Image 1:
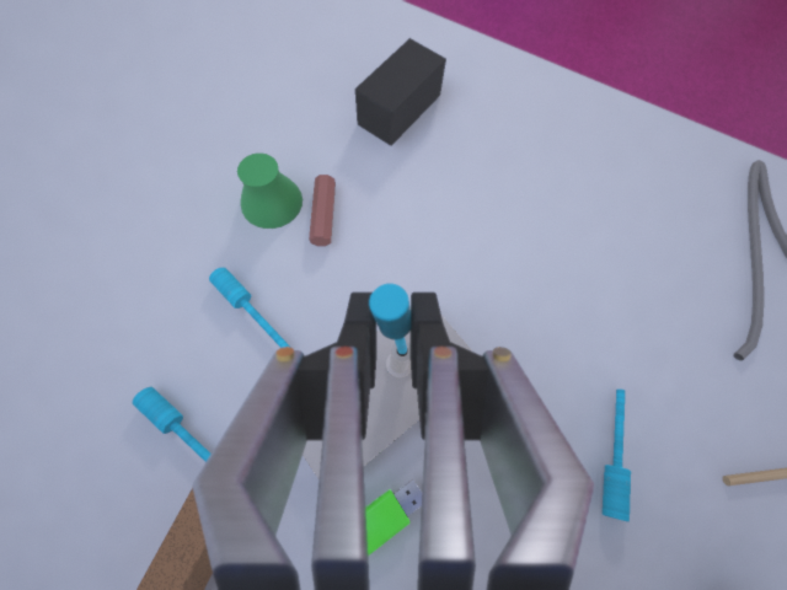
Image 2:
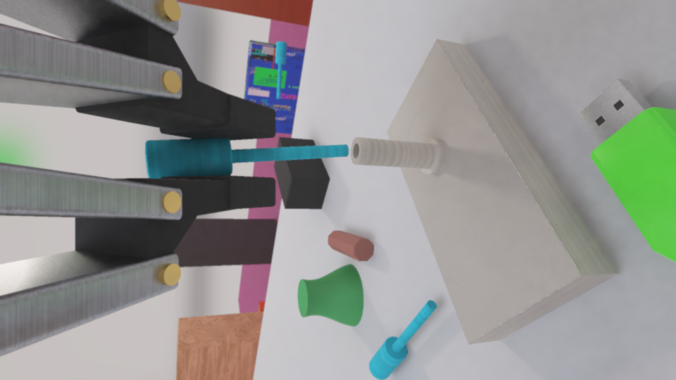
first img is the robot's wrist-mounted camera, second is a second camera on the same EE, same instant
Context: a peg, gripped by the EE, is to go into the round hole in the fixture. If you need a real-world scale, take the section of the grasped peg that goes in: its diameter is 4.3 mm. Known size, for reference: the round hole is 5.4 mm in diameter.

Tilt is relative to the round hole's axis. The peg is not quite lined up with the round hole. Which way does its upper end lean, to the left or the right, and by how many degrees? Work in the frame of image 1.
To the left, 7°

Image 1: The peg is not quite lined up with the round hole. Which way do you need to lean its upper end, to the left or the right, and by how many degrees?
To the right, 7°
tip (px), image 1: [402, 349]
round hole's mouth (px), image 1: [402, 350]
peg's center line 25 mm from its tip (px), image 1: [398, 334]
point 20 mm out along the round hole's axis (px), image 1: [404, 339]
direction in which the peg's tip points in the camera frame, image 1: [0.08, 0.35, 0.93]
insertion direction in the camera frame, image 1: [-0.03, 0.36, 0.93]
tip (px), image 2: [346, 150]
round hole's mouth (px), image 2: [356, 150]
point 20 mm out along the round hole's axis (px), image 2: [301, 146]
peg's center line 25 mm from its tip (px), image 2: [276, 154]
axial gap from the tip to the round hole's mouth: 3.7 mm
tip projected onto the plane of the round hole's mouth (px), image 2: [356, 151]
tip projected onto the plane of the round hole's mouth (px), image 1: [402, 351]
